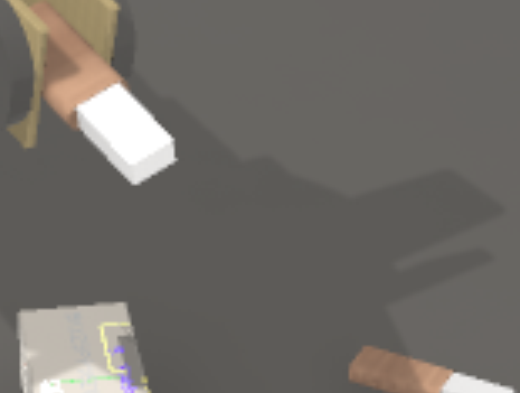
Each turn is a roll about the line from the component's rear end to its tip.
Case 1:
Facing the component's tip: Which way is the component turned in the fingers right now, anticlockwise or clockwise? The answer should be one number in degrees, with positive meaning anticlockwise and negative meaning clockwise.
16
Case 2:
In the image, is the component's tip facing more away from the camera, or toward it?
toward
